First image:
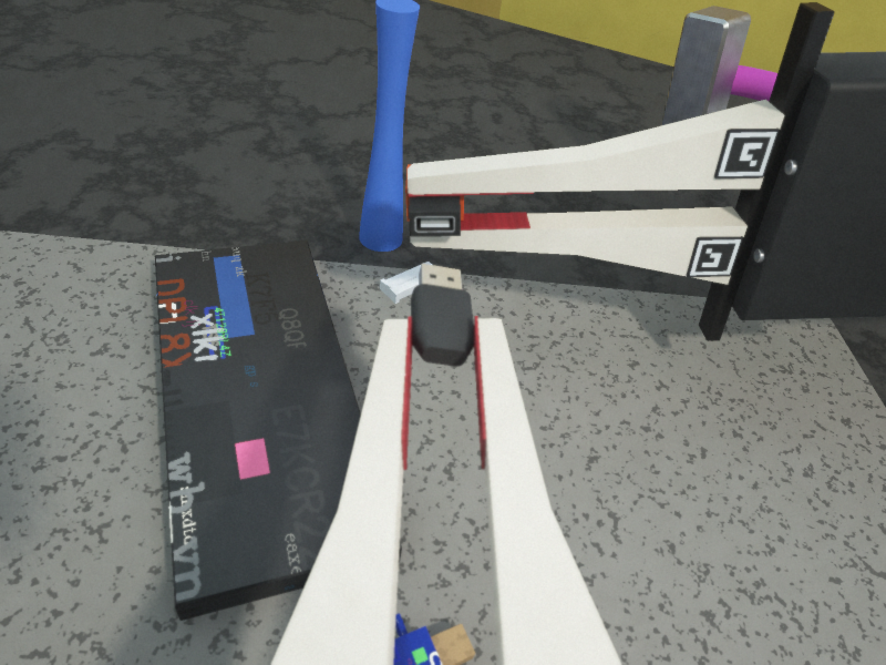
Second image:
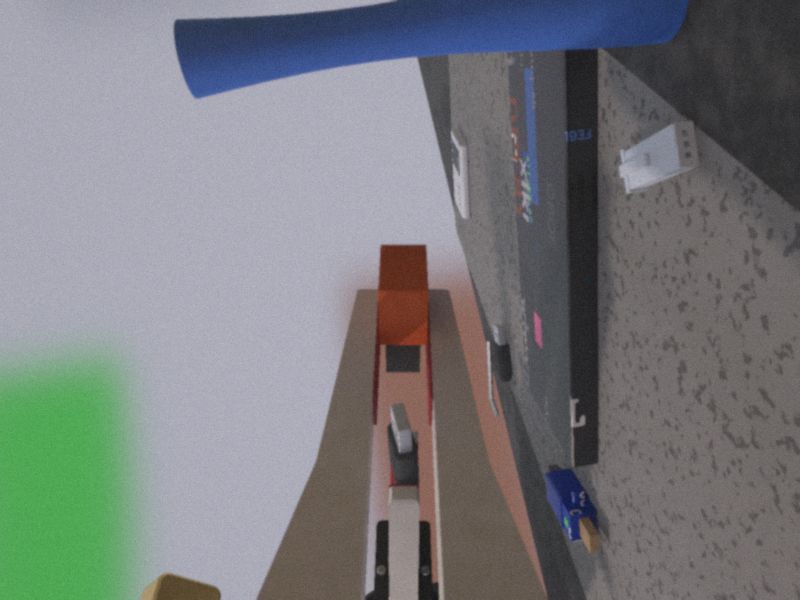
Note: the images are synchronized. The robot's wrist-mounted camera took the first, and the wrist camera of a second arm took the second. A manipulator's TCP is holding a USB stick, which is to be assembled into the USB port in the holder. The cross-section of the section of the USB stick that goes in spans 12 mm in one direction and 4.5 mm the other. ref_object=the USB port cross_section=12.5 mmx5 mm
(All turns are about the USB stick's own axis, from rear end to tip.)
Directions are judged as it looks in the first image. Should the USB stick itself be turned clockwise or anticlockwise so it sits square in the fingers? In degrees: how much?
14° anticlockwise
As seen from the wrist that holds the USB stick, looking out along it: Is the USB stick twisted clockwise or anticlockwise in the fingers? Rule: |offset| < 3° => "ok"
clockwise
